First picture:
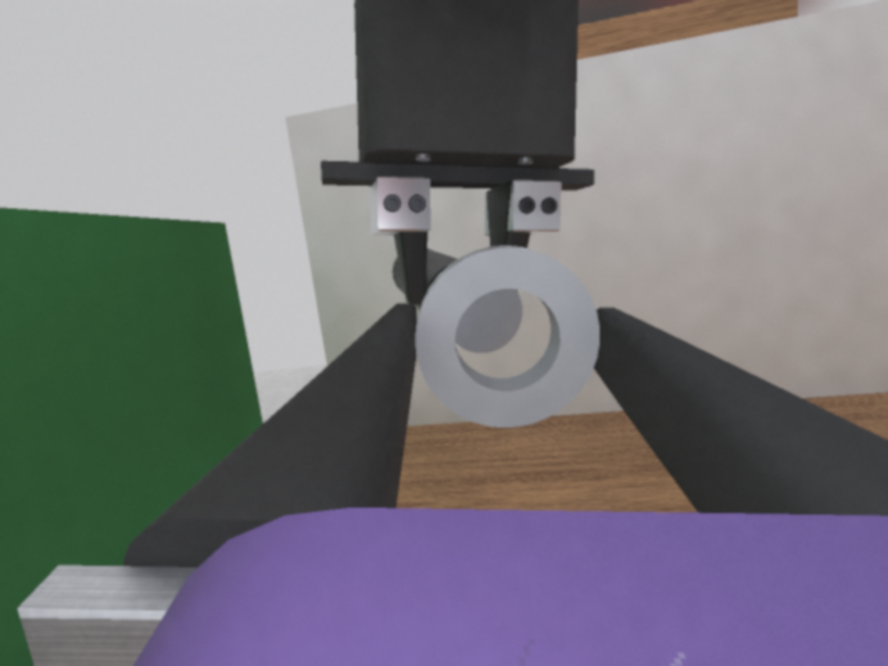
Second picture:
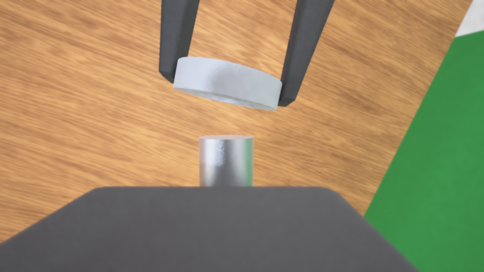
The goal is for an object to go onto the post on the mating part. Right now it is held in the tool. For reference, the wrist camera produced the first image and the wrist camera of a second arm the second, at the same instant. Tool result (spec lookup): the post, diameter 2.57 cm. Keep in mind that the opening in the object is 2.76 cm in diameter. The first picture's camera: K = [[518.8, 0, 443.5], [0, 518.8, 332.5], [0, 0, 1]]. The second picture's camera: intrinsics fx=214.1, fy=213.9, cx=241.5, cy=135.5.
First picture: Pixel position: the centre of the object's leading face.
(502, 331)

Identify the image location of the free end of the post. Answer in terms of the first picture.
(484, 313)

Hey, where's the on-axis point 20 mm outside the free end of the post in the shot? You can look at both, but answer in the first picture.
(504, 326)

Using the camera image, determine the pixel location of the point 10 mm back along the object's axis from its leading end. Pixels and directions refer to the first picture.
(506, 339)

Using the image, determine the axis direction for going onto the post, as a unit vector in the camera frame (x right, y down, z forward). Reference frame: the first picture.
[-0.21, -0.21, 0.95]

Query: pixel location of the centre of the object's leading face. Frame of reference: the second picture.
(225, 100)

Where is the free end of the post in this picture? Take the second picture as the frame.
(226, 136)

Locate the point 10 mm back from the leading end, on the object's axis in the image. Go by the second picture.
(230, 79)

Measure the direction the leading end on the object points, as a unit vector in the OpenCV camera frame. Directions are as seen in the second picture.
[-0.21, 0.98, 0.08]

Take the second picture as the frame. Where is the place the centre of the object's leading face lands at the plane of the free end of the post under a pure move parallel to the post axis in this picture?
(226, 136)

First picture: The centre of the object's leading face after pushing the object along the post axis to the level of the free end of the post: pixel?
(484, 319)

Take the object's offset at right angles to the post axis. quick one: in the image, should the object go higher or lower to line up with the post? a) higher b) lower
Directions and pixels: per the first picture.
a

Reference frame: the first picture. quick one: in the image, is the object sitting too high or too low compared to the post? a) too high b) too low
b

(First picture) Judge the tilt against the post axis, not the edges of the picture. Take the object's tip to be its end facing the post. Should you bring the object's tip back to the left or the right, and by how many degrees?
The left, 12°

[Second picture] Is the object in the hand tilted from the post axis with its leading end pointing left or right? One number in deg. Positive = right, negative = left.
-12

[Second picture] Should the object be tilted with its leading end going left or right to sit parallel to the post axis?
right
